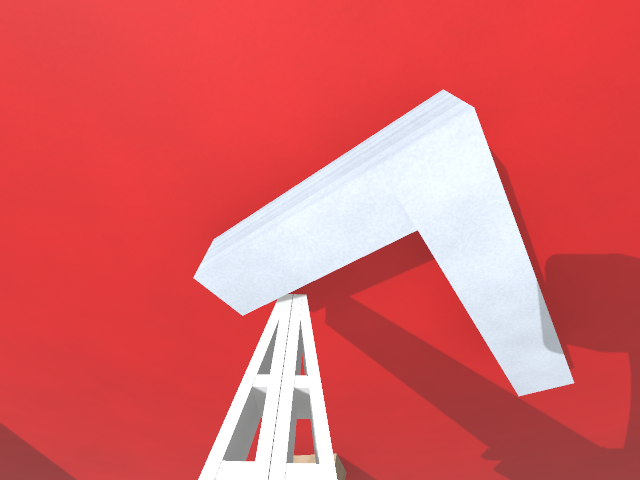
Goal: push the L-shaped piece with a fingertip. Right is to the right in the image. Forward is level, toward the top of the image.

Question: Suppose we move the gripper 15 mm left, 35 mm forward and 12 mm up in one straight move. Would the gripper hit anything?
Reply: Yes
